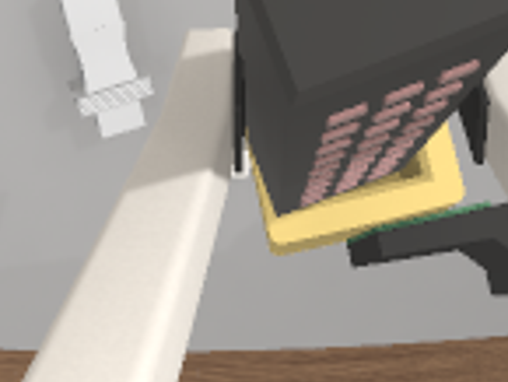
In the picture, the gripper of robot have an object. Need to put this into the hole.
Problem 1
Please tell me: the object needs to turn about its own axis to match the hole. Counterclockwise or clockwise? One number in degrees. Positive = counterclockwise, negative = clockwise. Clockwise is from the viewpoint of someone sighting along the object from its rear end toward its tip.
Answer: -8
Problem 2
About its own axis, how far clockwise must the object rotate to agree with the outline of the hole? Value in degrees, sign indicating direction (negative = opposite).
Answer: 8
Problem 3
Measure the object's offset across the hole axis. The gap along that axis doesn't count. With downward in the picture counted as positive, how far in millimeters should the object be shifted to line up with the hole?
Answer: -4 mm
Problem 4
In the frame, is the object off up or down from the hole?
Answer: down
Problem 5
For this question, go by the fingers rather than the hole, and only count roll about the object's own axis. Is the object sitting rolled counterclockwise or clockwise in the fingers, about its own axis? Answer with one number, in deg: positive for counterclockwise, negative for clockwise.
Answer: 19
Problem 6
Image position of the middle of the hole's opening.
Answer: (353, 149)
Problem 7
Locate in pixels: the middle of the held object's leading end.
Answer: (323, 156)
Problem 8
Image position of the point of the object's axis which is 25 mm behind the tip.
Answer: (330, 138)
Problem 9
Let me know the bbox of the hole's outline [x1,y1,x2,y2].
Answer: [282, 96, 424, 203]
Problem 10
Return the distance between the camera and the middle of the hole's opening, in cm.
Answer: 26.0 cm
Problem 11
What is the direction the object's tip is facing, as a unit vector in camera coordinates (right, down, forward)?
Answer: [0.04, 0.36, 0.93]
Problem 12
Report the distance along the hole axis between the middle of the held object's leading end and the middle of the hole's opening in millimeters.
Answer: Unclear from nearly end-on: probably 0 to 21 mm. A look from the side would help.
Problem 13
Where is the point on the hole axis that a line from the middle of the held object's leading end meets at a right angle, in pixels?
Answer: (358, 139)
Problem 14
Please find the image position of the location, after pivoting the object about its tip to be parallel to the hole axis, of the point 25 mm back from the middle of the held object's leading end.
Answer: (330, 136)
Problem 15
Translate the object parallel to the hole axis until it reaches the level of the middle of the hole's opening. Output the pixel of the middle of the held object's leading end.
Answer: (320, 165)
